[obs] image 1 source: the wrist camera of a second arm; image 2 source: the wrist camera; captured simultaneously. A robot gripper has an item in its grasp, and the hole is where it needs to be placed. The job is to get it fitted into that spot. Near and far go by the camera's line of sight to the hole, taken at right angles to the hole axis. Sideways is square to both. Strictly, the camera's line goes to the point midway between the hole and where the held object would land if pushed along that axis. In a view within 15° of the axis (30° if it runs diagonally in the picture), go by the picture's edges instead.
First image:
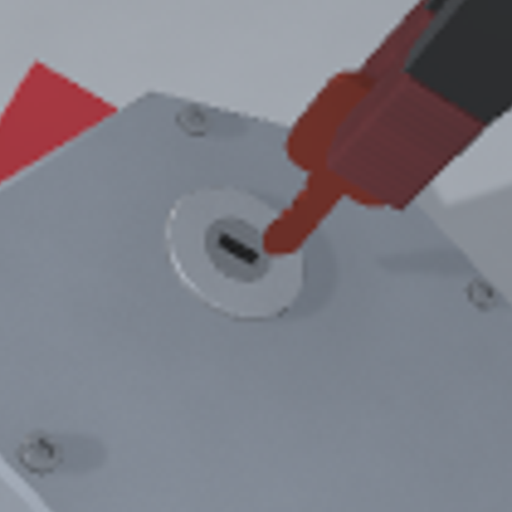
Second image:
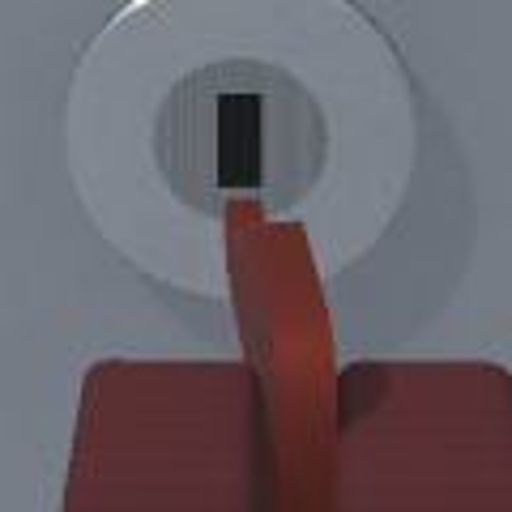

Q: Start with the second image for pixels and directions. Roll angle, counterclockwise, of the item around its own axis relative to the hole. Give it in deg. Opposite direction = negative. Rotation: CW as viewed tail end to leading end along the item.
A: 0

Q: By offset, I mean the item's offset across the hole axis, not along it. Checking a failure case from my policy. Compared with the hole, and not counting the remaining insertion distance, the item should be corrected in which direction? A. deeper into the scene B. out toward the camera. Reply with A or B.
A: B

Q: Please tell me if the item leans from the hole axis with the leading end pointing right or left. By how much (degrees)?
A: left, 7 degrees

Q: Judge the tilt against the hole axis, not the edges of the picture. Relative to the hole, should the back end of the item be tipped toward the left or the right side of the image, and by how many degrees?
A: Toward the left side, 7 degrees
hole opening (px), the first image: [238, 249]
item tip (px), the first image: [270, 249]
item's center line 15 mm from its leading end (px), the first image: [317, 194]
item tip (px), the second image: [239, 216]
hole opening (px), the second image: [240, 140]
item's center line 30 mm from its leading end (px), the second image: [289, 434]
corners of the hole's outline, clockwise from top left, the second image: [217, 93], [261, 93], [261, 187], [218, 187]
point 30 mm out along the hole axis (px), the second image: [227, 342]
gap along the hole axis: 4 mm
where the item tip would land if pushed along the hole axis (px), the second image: [241, 194]
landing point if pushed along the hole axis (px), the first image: [259, 261]
